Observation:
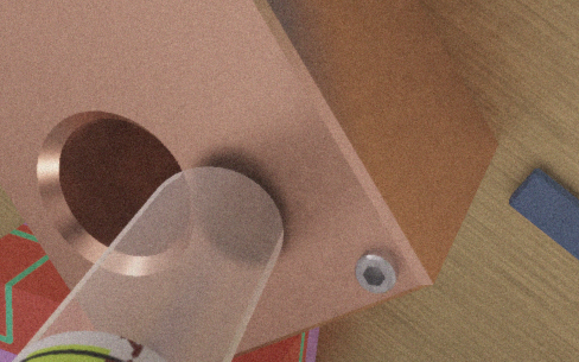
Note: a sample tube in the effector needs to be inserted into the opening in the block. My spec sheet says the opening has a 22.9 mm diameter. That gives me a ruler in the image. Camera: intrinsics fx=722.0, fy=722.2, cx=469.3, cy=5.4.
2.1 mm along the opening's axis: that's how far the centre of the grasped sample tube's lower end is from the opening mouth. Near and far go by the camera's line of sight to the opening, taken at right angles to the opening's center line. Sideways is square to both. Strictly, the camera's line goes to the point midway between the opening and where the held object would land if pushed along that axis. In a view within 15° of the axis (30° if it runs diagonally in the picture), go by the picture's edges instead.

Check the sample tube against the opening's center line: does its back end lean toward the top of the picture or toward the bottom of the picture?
down
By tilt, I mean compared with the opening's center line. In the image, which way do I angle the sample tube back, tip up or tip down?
Tip down
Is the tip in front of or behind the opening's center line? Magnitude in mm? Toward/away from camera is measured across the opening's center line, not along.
in front, 13 mm
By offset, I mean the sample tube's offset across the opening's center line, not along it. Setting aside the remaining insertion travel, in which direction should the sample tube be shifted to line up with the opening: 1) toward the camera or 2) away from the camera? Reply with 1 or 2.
2
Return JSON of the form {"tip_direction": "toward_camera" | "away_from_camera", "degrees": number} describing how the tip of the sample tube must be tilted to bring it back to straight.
{"tip_direction": "toward_camera", "degrees": 9}
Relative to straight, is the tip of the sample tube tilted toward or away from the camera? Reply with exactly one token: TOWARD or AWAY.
AWAY
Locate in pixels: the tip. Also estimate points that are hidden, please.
(217, 224)
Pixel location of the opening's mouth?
(114, 195)
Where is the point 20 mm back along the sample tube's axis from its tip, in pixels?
(156, 323)
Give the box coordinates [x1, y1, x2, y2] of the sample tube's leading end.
[156, 169, 278, 277]
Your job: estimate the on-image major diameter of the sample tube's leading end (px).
124 px
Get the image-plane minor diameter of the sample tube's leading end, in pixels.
105 px
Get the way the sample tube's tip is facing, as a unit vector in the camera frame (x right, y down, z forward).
[0.01, -0.27, 0.96]
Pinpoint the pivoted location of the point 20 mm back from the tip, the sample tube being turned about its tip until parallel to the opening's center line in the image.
(118, 317)
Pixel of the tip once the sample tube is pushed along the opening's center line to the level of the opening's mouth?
(225, 217)
